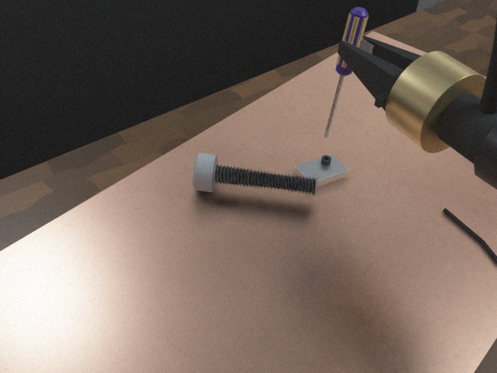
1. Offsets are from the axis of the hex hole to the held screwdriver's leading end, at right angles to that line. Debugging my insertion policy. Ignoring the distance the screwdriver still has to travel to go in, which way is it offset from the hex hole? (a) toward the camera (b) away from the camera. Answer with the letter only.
b
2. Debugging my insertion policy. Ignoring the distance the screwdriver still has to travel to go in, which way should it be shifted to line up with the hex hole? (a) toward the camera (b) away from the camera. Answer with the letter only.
a
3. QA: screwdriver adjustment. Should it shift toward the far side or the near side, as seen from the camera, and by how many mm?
Near side, 5.6 mm
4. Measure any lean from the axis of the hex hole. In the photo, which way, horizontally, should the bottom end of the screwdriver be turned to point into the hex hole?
Right
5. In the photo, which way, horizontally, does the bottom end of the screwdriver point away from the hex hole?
Left
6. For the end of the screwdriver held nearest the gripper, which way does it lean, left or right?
right
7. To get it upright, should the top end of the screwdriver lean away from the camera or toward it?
toward
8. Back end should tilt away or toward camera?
toward
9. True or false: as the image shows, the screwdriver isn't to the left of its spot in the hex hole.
False
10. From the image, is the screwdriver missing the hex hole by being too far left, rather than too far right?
Yes
